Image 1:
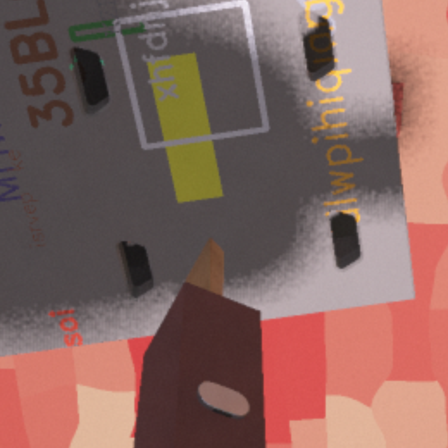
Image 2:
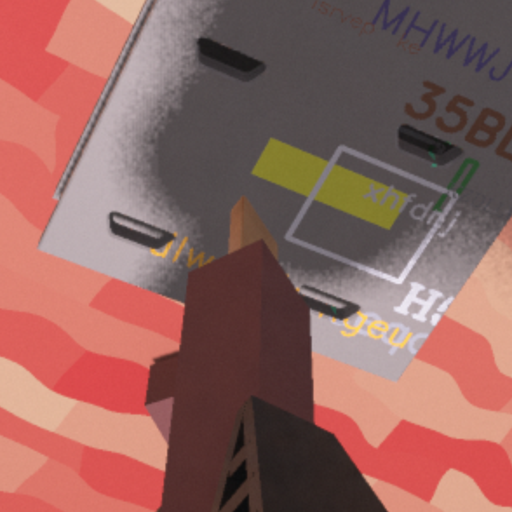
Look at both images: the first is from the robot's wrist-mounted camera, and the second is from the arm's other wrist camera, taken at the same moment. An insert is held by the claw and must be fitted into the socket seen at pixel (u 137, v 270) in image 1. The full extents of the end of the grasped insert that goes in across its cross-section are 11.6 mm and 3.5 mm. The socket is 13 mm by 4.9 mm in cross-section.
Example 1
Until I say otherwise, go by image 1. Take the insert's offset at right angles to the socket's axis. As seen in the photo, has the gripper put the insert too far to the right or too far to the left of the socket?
It has put it too far to the right.
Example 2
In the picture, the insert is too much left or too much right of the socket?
Too much right
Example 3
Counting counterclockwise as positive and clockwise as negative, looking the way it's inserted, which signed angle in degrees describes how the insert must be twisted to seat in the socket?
35°
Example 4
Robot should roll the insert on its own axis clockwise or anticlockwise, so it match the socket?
anticlockwise
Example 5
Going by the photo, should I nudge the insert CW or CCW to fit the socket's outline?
Nudge it 35° CCW.
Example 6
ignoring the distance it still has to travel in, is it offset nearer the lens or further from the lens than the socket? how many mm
nearer the lens, 16 mm
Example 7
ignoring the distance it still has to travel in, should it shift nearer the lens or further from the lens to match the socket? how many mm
further from the lens, 16 mm
